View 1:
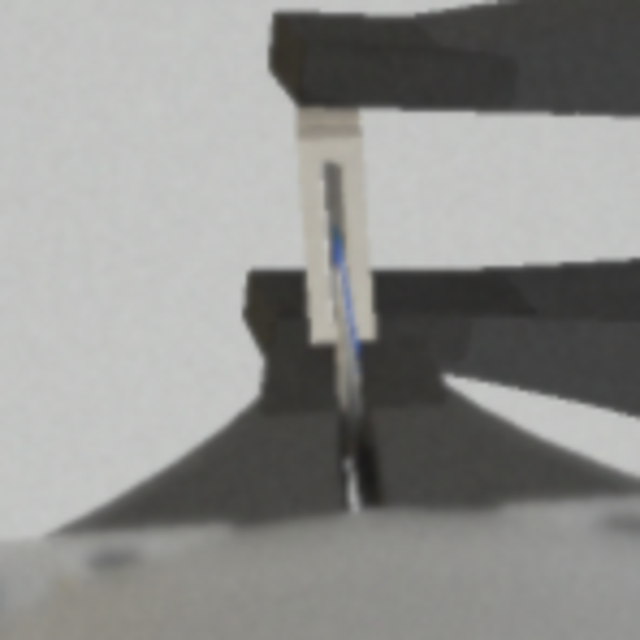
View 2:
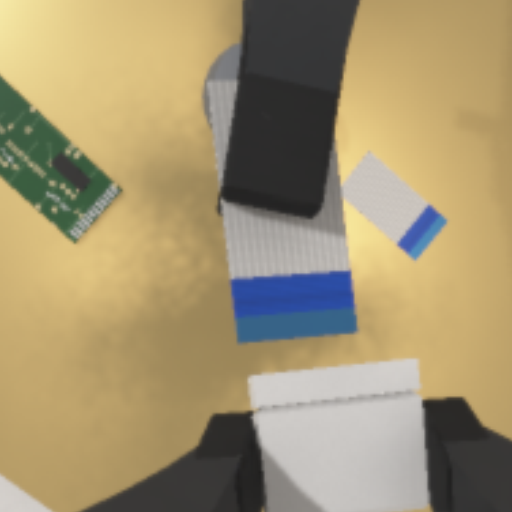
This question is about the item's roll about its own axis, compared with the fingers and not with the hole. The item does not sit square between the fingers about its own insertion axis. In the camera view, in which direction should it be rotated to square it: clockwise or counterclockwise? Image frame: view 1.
Clockwise
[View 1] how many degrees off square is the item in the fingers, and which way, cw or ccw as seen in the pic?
5.3° ccw
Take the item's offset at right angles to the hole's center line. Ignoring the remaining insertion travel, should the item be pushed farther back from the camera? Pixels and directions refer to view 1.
No.
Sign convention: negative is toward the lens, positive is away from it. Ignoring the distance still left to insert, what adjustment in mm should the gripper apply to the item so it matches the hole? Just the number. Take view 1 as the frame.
-4.9
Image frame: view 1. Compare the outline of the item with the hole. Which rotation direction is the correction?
Clockwise
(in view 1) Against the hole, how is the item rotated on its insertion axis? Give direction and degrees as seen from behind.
Anticlockwise 5.3°
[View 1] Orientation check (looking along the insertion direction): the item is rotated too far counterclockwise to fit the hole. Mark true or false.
True
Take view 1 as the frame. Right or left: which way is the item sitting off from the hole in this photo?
right
